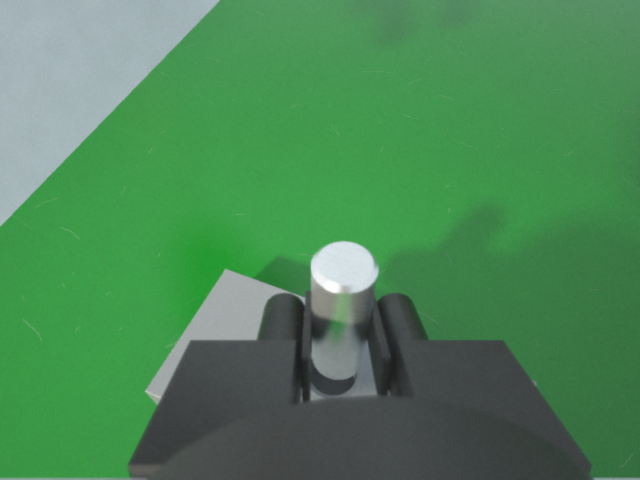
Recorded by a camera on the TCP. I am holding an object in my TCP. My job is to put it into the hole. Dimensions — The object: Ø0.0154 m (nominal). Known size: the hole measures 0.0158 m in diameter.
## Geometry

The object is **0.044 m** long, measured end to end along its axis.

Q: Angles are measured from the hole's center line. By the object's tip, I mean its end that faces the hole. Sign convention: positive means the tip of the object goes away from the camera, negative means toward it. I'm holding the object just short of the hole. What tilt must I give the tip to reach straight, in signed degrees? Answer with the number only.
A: 5

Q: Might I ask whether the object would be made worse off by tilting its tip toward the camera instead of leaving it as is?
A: Yes

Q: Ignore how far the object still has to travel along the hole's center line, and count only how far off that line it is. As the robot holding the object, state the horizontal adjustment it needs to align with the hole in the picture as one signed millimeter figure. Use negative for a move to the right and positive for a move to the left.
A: +1 mm

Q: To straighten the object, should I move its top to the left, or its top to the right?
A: Top to the right
